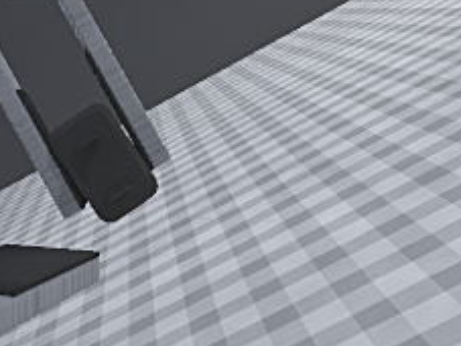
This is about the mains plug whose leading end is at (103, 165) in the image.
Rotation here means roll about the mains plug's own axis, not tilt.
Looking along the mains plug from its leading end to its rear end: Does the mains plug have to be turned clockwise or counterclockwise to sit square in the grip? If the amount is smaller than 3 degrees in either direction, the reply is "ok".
clockwise
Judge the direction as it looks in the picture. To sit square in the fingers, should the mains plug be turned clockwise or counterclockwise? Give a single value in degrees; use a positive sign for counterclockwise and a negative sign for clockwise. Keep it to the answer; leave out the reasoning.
-5
